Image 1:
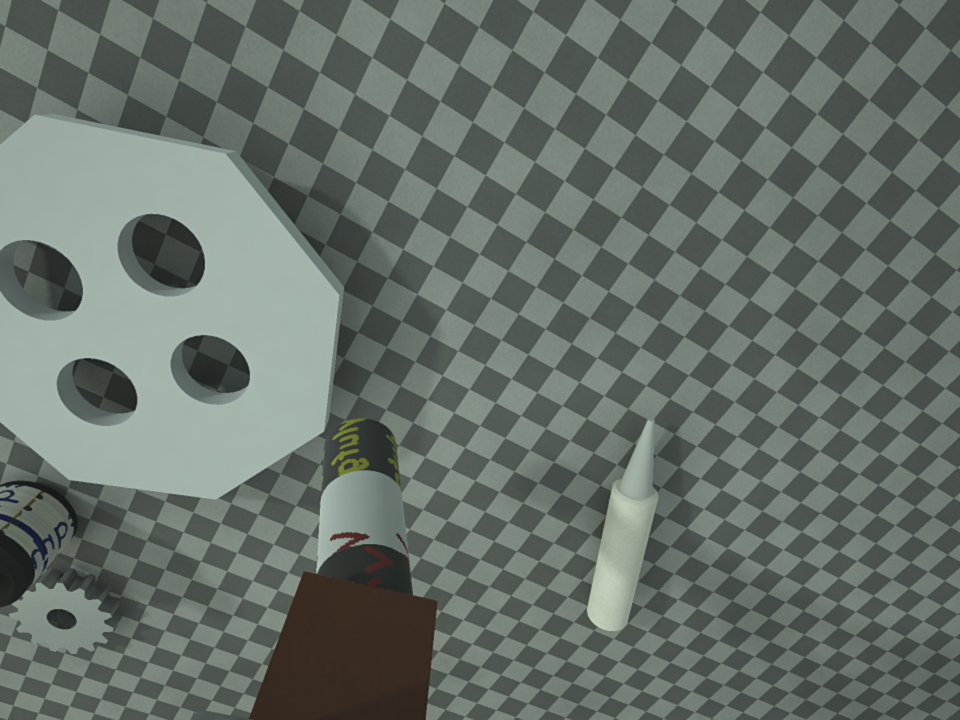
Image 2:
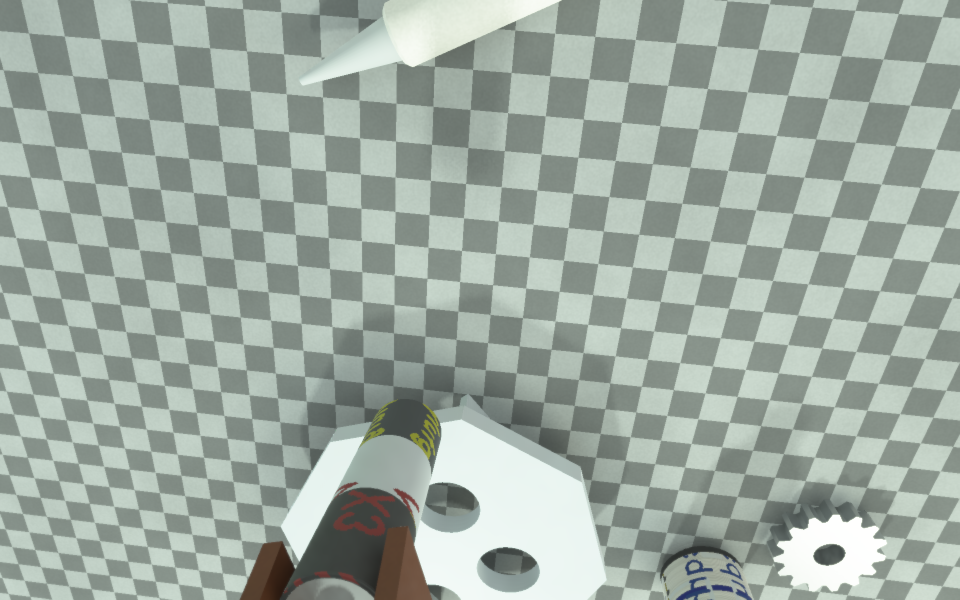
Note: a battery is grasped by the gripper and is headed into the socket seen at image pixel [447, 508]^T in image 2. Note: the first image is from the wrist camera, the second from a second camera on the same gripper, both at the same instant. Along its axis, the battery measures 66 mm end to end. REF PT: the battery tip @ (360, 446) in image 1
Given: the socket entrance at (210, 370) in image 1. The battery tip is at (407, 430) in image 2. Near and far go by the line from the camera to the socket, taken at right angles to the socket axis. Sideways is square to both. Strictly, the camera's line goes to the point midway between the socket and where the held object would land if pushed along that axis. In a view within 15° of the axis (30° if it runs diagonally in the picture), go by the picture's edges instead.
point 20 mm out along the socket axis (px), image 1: (179, 405)
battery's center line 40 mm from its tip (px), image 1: (363, 570)
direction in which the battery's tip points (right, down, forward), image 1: [-0.19, -0.50, 0.85]
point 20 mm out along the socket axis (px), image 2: (437, 558)
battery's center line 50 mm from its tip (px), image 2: (358, 558)
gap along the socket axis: 18.7 mm
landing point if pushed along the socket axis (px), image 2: (419, 390)
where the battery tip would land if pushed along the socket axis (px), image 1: (370, 411)
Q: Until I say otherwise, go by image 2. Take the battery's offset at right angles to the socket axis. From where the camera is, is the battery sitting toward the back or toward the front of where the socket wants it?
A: front
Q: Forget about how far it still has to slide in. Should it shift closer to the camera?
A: No
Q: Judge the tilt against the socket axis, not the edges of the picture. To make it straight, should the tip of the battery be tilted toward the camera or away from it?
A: The tip should be tilted 11° toward the camera.
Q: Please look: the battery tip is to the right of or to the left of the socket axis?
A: left
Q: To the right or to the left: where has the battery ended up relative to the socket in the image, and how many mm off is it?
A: To the left, 16.4 mm
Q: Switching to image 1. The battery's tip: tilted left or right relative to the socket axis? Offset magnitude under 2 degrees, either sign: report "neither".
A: left
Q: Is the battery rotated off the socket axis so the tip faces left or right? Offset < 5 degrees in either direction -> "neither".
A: left
